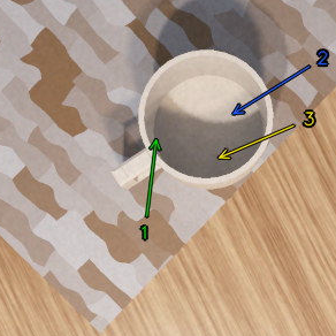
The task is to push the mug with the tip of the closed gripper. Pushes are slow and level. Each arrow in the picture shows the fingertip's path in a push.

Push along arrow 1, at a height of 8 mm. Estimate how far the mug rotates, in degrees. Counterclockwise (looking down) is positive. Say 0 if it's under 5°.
-35

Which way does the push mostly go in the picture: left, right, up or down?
up

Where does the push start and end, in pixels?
From [146, 216] to [156, 139]
